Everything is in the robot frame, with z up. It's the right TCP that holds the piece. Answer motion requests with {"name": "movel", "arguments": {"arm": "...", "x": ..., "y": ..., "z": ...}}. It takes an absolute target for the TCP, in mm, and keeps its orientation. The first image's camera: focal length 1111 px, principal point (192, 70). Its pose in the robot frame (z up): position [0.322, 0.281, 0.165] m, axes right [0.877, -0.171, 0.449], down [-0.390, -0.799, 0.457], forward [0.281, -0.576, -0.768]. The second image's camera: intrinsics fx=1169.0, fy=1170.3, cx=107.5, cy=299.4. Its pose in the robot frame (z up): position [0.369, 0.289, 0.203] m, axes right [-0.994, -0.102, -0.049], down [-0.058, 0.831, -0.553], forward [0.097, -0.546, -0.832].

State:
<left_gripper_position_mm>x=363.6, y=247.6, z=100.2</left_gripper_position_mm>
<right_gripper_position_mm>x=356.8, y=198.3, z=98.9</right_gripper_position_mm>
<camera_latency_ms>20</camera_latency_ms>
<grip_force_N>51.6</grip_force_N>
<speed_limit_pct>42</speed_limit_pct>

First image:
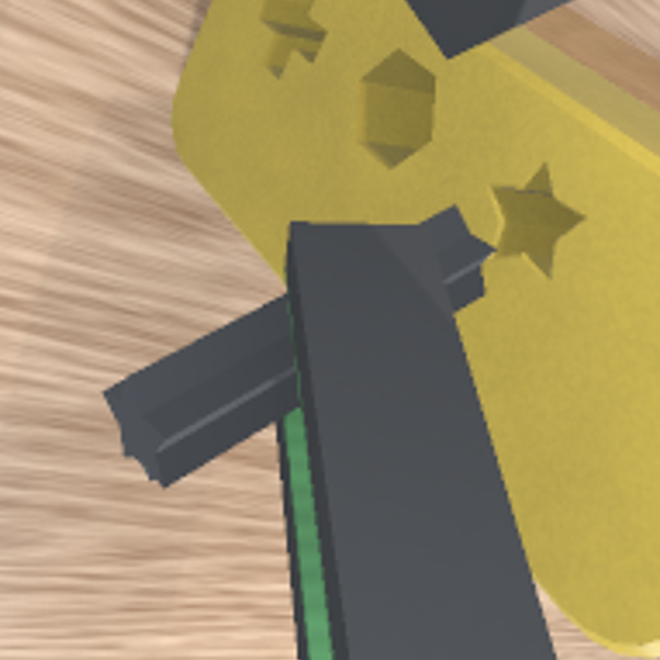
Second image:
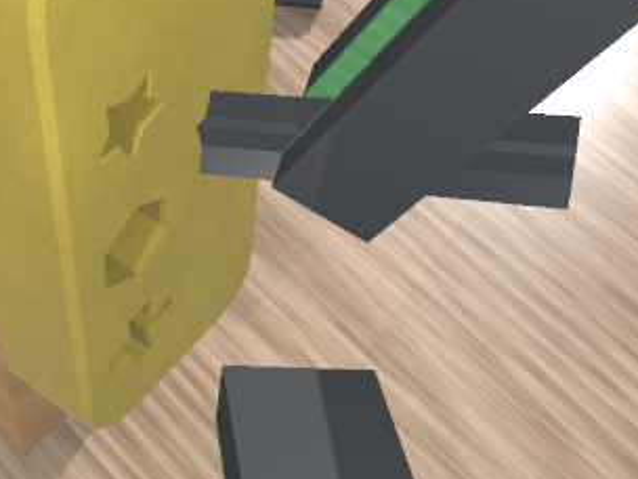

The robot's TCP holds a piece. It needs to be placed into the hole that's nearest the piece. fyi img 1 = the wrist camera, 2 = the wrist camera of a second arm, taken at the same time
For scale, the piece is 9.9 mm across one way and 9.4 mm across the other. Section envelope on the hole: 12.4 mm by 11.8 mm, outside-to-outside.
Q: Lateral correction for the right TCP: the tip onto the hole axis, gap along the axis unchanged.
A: {"name": "movel", "arguments": {"arm": "right", "x": 359.1, "y": 201.5, "z": 98.4}}

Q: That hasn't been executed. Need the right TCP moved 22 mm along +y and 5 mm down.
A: {"name": "movel", "arguments": {"arm": "right", "x": 356.8, "y": 220.3, "z": 93.9}}
